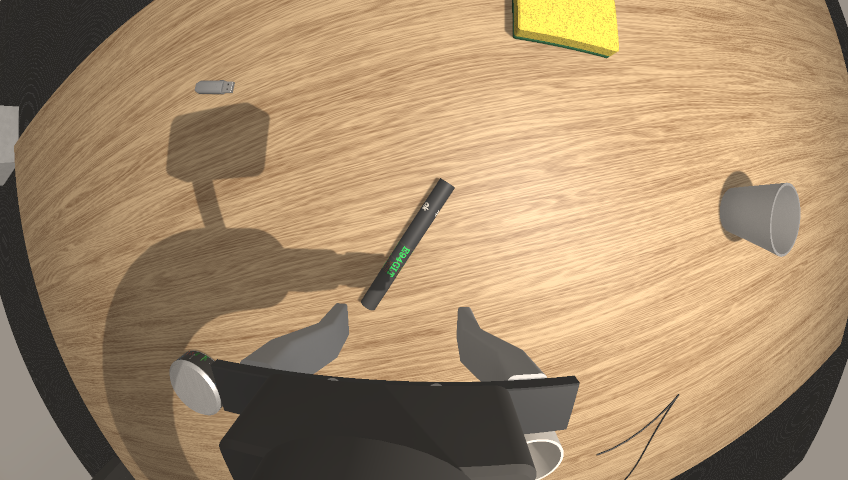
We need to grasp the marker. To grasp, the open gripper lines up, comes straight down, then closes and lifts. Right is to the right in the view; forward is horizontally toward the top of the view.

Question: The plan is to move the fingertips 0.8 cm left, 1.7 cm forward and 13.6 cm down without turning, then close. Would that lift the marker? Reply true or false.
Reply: true

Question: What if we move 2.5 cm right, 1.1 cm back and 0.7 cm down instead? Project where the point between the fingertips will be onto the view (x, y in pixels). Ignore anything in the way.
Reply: (446, 334)
